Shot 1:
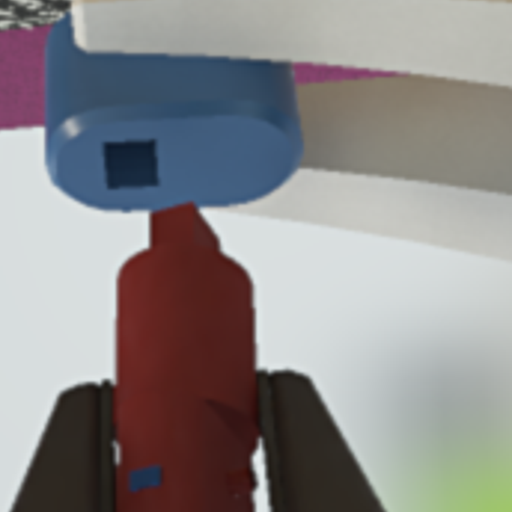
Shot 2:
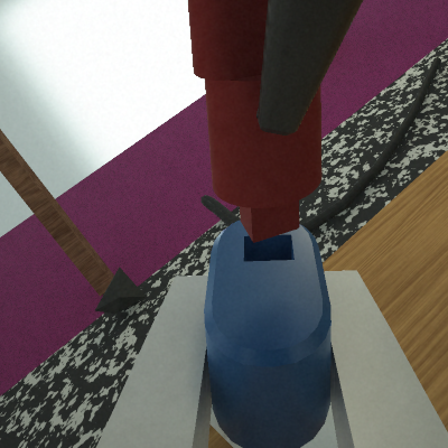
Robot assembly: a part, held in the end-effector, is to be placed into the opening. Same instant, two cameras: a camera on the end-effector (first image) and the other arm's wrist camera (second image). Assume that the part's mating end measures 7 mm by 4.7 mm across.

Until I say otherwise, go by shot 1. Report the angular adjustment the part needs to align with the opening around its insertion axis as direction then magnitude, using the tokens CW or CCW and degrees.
CW 22.0
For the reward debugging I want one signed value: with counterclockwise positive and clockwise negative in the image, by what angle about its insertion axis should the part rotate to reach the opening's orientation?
-22.0°
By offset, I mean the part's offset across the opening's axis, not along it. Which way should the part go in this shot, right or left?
It should go left.
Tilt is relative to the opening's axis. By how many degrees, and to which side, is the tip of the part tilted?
2.5° to the right
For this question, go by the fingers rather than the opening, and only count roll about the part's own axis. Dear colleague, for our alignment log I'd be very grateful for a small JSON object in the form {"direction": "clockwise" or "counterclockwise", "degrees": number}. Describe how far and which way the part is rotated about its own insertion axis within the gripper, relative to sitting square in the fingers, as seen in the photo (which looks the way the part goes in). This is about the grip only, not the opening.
{"direction": "counterclockwise", "degrees": 22.0}
